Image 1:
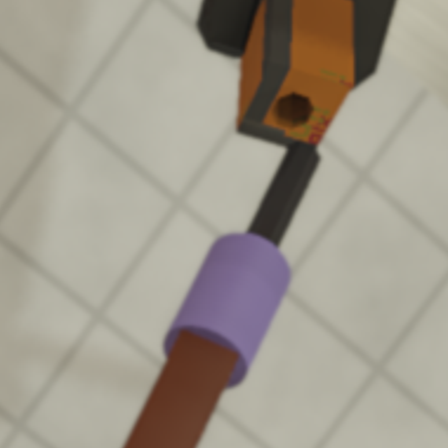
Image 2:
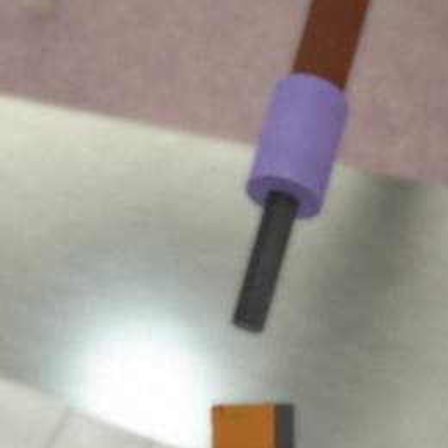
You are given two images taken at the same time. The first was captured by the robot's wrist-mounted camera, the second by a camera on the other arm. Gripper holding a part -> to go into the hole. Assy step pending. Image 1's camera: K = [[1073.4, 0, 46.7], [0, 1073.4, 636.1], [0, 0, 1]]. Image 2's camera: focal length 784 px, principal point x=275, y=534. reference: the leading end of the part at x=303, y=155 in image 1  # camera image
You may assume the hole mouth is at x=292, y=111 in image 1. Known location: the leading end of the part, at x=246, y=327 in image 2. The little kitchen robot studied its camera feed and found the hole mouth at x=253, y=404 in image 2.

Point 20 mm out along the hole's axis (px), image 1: x=287, y=263
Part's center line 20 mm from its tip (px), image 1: x=223, y=320
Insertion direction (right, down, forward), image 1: [0.12, -0.90, 0.41]
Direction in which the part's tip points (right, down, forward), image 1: [0.43, -0.87, 0.26]
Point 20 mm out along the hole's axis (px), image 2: x=250, y=207
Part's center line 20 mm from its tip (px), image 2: x=299, y=142
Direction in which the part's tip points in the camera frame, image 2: [-0.27, 0.96, -0.02]
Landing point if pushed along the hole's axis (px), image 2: x=248, y=405
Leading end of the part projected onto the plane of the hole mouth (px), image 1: x=305, y=97
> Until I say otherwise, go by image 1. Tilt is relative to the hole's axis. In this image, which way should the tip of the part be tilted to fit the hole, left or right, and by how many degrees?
Left, 20 degrees
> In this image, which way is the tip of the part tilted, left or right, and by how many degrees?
Right, 20 degrees
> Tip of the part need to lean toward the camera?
No
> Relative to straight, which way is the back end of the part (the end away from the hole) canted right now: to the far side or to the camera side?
Far side
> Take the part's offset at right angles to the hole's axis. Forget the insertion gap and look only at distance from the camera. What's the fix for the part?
Move it away from the camera.
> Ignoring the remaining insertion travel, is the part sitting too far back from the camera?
No.
